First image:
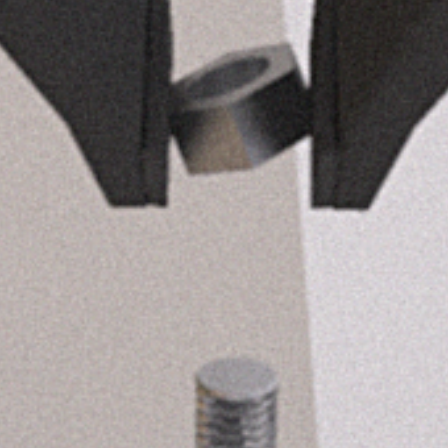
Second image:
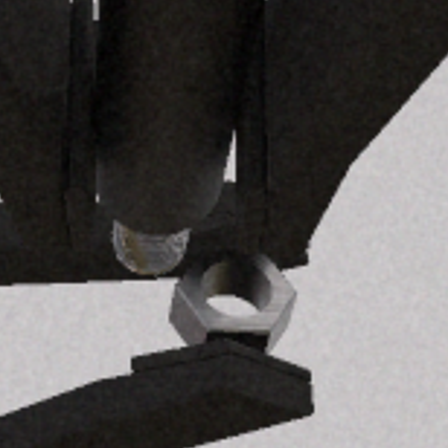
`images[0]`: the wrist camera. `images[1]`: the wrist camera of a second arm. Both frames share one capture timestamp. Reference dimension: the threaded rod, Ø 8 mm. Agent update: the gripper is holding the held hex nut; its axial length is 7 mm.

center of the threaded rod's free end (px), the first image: (236, 375)
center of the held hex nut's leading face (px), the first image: (253, 140)
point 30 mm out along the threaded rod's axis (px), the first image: (241, 63)
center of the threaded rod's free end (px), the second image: (149, 241)
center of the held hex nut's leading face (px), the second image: (236, 288)
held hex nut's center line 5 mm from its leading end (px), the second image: (230, 314)
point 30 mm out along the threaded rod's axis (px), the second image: (139, 321)
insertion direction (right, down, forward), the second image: [0.04, -0.41, -0.91]
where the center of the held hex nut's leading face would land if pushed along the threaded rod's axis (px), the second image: (254, 233)
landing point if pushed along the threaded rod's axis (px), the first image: (250, 322)
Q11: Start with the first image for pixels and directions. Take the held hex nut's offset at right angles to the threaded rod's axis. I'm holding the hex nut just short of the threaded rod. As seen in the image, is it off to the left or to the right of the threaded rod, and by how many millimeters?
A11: To the right, 1.2 mm
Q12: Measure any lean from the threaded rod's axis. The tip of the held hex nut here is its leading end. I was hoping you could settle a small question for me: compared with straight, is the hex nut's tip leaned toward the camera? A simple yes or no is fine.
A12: No
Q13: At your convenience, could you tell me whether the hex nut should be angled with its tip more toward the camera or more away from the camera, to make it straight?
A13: Toward
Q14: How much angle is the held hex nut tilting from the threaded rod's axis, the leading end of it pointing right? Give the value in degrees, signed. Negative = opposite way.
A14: 21.3
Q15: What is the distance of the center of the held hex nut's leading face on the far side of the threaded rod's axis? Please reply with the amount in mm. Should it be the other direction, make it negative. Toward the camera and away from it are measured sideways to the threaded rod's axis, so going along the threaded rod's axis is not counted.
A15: 11.1
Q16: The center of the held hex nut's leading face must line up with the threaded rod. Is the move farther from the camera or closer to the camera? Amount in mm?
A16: closer, 11.1 mm
